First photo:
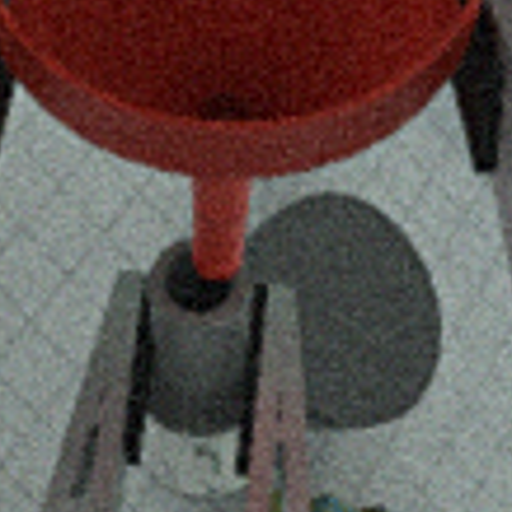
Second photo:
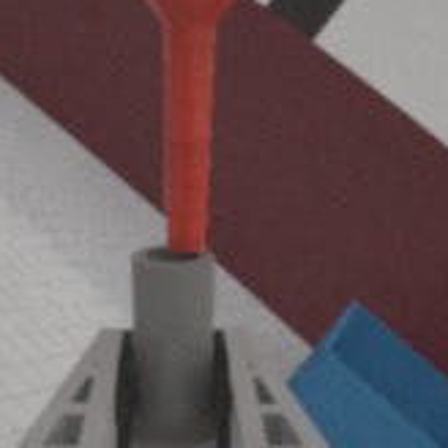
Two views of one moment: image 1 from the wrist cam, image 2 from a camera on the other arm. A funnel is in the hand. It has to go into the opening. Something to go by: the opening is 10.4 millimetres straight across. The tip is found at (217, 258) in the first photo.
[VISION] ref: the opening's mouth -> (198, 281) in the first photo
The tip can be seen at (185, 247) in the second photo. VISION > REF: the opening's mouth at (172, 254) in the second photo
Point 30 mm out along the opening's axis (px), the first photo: (195, 191)
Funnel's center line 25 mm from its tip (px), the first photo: (221, 178)
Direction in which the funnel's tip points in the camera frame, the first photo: [0.00, 0.59, 0.81]
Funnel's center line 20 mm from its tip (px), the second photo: (187, 140)
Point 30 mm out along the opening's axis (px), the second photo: (171, 90)
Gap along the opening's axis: 0.3 mm
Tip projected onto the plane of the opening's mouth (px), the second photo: (185, 248)
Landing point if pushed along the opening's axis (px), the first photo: (217, 259)
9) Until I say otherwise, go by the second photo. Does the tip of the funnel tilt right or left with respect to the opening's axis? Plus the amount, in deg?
1.3° left
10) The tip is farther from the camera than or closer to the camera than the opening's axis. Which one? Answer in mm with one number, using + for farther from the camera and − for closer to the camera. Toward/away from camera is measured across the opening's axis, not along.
3.9
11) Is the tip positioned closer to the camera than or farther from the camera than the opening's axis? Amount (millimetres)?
3.9 mm farther
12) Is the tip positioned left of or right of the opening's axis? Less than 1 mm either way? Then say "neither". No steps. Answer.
Right
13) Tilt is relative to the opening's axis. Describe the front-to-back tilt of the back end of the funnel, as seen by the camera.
Leaning away from the camera
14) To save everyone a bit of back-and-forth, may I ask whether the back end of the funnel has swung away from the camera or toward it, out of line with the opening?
Away
